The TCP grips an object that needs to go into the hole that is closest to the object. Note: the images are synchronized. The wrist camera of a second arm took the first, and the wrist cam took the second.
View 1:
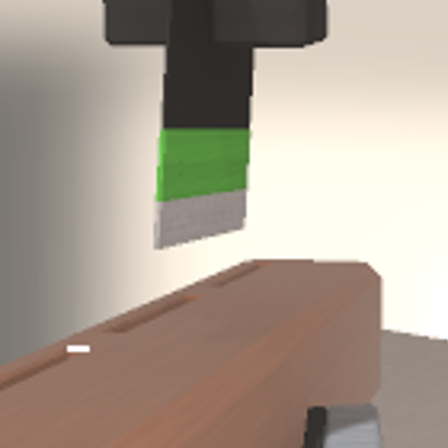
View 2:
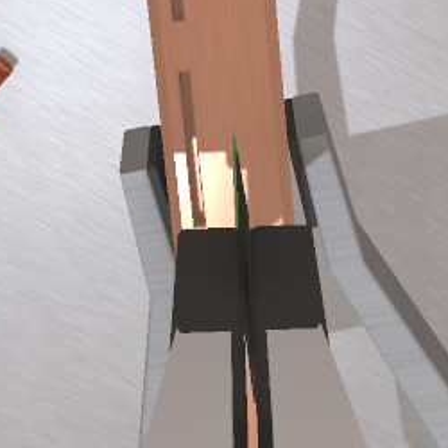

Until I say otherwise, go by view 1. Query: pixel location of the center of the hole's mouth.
[156, 312]

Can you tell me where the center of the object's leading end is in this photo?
[203, 238]

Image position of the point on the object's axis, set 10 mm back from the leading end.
[209, 129]

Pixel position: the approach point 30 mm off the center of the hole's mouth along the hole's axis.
[156, 2]

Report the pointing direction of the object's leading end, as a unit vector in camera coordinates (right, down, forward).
[-0.07, 1.00, 0.06]

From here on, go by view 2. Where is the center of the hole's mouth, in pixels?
[191, 150]

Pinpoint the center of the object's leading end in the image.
[235, 205]

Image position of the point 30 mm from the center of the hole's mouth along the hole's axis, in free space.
[183, 225]

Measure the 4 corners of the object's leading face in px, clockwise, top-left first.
[231, 131], [234, 131], [240, 276], [237, 276]

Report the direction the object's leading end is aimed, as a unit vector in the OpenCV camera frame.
[-0.04, -0.21, 0.98]

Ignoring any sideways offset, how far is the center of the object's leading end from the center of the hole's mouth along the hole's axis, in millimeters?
8 mm

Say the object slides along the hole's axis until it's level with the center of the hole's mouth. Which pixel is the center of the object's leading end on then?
[235, 186]

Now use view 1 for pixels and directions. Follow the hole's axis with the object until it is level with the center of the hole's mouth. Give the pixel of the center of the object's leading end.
[203, 324]

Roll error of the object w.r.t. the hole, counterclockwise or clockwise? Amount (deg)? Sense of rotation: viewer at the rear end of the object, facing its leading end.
3° clockwise

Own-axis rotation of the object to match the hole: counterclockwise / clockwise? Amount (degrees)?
3° counterclockwise

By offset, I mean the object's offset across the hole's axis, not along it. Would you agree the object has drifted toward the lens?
Yes

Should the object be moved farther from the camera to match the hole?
Yes

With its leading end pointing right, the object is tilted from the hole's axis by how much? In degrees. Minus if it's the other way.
-3

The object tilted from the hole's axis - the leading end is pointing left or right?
Left

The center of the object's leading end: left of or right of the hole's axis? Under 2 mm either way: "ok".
Right

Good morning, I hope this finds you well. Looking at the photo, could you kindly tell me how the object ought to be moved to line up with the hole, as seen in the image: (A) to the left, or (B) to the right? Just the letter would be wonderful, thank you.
A

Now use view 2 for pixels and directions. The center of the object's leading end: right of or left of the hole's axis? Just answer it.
Right
